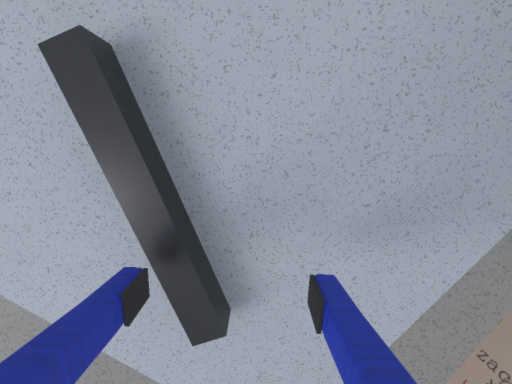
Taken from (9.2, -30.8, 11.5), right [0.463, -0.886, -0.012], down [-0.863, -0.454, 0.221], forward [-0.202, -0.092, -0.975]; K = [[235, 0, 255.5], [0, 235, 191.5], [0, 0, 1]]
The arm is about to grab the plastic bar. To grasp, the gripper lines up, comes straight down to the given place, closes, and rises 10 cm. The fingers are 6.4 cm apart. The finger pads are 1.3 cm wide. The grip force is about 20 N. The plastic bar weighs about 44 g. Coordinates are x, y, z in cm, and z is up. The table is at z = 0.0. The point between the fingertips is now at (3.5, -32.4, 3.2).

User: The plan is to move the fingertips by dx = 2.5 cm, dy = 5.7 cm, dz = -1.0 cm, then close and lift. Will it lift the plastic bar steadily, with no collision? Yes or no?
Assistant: No

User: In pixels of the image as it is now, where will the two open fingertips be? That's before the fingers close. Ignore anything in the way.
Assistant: (53, 158) and (212, 164)

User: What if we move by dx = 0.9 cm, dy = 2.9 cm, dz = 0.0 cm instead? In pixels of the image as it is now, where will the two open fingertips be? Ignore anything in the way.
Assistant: (87, 231) and (254, 237)

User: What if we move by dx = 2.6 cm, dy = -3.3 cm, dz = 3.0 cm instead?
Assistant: (249, 321) and (487, 330)

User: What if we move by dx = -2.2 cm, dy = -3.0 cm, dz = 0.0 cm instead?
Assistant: (194, 350) and (342, 355)
